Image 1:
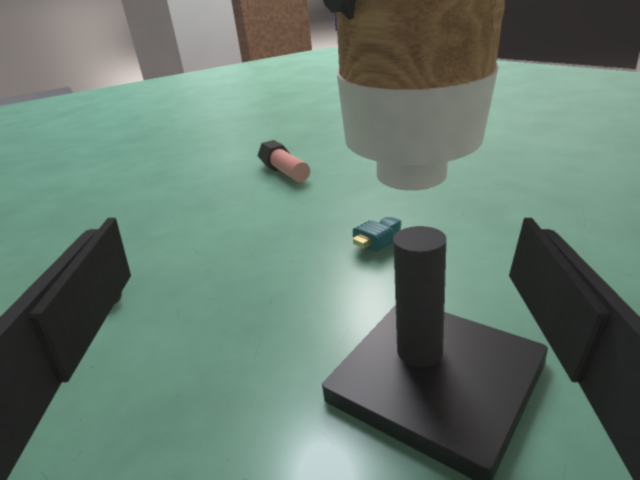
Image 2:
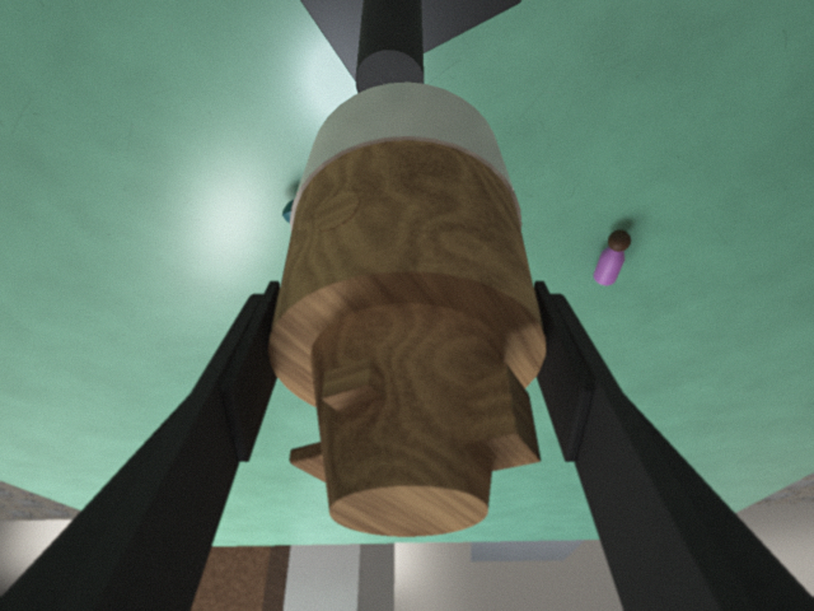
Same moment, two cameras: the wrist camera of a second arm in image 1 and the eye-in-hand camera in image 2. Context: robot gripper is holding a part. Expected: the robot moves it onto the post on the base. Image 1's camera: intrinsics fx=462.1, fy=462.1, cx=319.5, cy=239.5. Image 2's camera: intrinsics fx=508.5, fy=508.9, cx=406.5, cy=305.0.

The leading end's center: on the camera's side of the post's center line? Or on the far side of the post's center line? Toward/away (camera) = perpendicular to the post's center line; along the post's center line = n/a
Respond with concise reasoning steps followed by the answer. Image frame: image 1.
Image 1: leading end at (411, 175), post at (419, 238)
Image 2: leading end at (405, 140), post at (389, 83)
Let g be the gap along the axis, d the offset away from image 1's camera, and s the offset to the right in image 1
s ≈ -3.0 mm
In image 1 it looks 22.8 mm out along the axis: 0.88 g + 0.48 d = 22.8
In image 2 it looks 4.5 mm across the axis (right is positive): -0.51 d - 0.86 s = 4.5
Solving: g = 28.0 mm, d = -3.8 mm
=> Camera's side
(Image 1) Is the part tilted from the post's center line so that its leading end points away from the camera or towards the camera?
Away
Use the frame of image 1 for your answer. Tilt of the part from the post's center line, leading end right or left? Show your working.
Leading end at (411, 175)
50 mm back along its center line: (416, 23)
If it were straight, that would be at (409, 22)
The difference has a component of 7.3 px right
At about 3.36 px/mm, that's 7.3 / 3.36 = 2.2 mm
Its rear end leans asin(2.2 / 50) = 3° that way, so its leading end points left
=> Left
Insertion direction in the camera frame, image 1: [0.10, 0.87, 0.48]
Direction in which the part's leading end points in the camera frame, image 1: [0.08, 0.83, 0.55]
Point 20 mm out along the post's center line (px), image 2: (388, 126)
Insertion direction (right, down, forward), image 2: [0.00, -0.83, 0.56]
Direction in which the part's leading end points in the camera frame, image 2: [-0.01, -0.77, 0.63]
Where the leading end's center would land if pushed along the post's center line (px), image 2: (405, 79)
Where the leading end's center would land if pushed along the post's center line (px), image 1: (411, 242)
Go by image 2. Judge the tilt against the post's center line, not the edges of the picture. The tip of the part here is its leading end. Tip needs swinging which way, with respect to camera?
Toward the camera.
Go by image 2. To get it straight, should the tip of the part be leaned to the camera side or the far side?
Lean it 5° to the camera side.
